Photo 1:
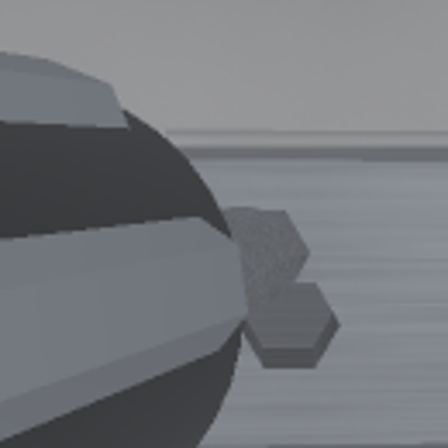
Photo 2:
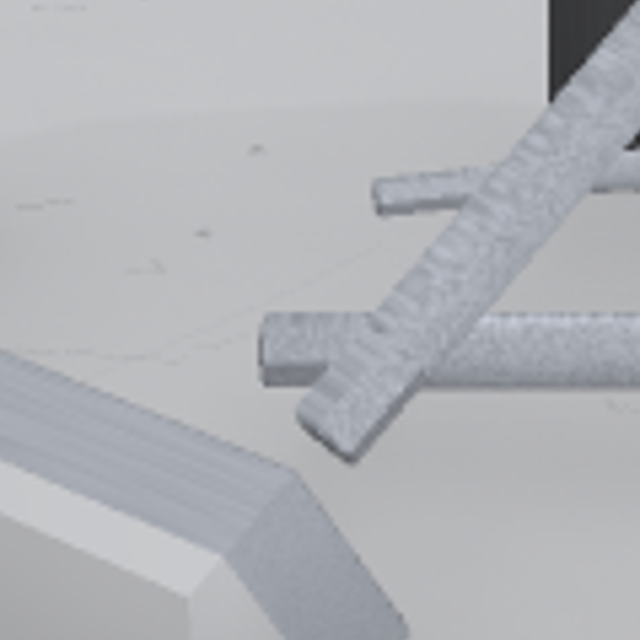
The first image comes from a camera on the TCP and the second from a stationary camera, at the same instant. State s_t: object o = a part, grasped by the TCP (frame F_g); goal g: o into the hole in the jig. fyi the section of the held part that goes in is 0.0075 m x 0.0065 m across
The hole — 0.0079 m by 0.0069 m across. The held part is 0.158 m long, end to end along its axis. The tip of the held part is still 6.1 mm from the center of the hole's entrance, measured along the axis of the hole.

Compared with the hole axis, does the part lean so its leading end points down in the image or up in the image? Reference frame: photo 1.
down

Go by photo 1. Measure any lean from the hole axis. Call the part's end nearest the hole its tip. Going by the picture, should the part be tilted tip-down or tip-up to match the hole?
tip-up

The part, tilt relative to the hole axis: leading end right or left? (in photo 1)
right

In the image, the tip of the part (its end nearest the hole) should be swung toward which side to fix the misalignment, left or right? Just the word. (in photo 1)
left

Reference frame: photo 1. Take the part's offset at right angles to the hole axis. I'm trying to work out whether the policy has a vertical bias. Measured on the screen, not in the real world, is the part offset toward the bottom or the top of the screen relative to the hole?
Top

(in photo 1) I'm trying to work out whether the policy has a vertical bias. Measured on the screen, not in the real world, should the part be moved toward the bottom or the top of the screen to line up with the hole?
Bottom
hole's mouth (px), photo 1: (289, 325)
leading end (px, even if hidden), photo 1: (261, 253)
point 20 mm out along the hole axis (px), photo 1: (293, 373)
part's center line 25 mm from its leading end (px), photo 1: (210, 265)
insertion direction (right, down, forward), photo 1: [-0.15, -0.12, 0.98]
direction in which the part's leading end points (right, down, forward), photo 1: [-0.01, 0.00, 1.00]
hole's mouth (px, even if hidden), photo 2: (296, 531)
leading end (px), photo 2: (321, 440)
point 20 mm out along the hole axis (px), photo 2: (434, 365)
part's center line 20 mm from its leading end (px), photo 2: (469, 265)
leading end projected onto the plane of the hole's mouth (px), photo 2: (278, 492)
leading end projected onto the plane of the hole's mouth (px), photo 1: (261, 242)

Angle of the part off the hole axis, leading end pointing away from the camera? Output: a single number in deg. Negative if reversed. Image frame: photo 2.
+11
